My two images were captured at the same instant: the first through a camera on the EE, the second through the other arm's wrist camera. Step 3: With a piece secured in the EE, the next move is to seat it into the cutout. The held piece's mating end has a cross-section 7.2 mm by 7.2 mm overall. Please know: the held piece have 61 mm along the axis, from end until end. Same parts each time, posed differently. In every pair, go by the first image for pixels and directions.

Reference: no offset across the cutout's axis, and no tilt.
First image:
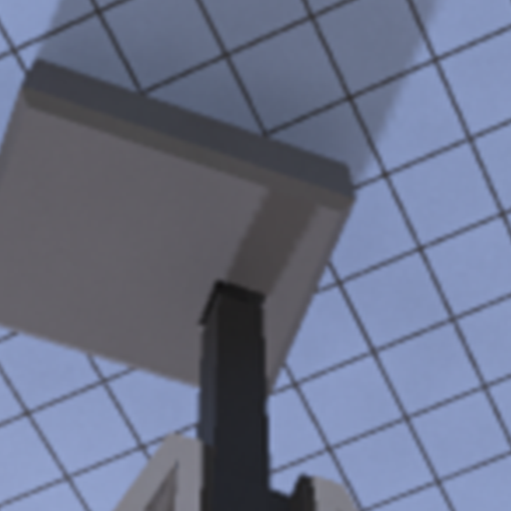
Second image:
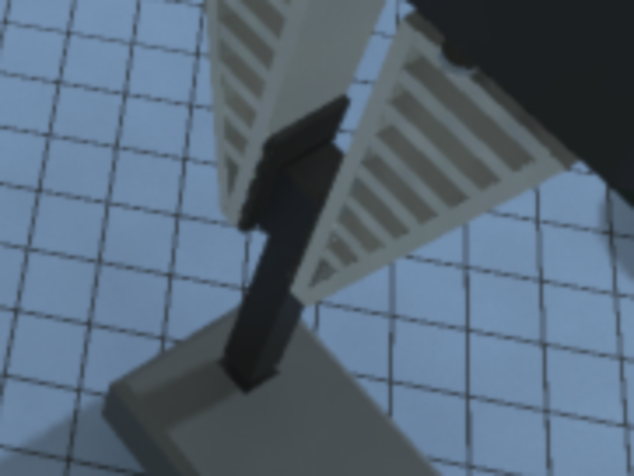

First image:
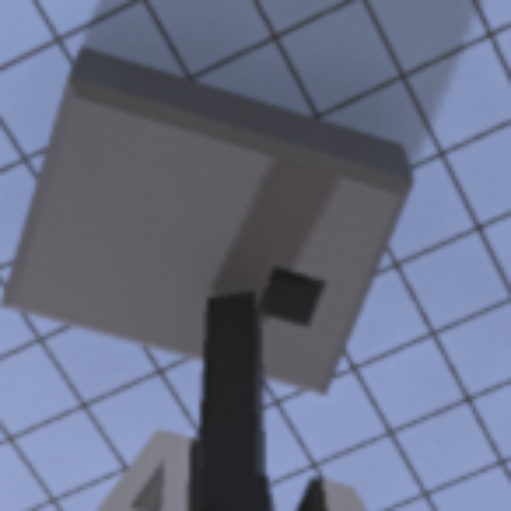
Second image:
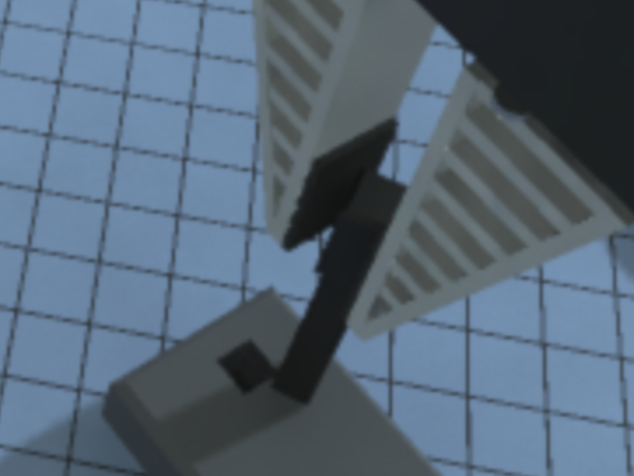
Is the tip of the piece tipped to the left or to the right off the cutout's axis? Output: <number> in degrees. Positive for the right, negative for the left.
0

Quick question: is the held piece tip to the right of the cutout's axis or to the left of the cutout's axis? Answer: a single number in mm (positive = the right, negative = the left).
-8.5

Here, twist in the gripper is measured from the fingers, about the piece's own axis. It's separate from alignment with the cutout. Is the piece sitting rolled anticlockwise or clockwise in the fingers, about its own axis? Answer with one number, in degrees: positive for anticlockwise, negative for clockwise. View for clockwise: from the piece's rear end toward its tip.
30

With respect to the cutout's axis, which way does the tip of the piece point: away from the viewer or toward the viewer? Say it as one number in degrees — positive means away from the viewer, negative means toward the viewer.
0

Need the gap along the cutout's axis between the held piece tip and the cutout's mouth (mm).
0.2

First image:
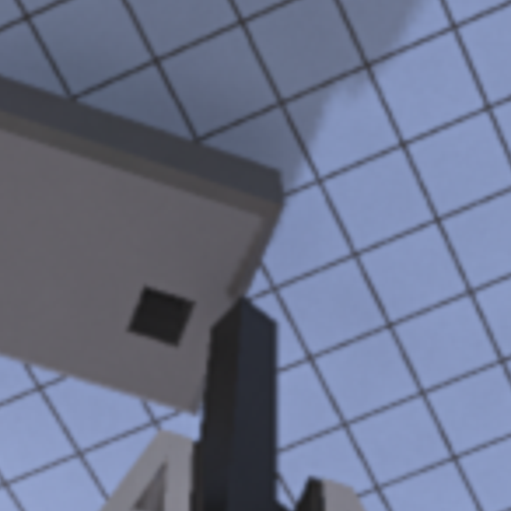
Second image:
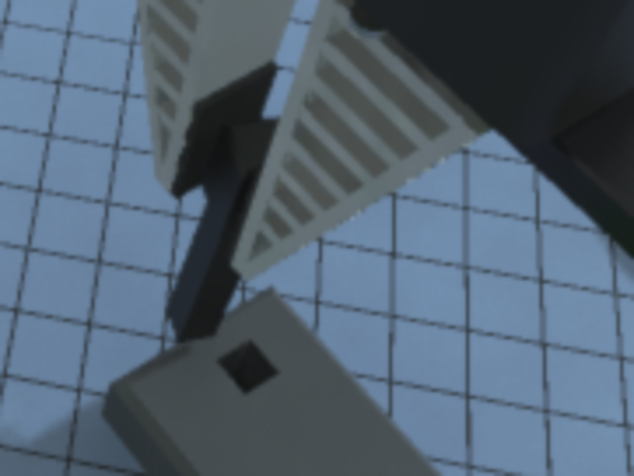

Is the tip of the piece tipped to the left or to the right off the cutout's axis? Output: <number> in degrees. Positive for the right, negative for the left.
2

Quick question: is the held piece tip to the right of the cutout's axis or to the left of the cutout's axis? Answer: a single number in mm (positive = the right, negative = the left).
12.7

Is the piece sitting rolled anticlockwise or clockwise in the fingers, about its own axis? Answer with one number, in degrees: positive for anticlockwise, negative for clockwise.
-21

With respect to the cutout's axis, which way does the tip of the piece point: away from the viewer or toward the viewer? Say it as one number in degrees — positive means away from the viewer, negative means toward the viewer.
1

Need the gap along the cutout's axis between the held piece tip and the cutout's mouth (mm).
2.0
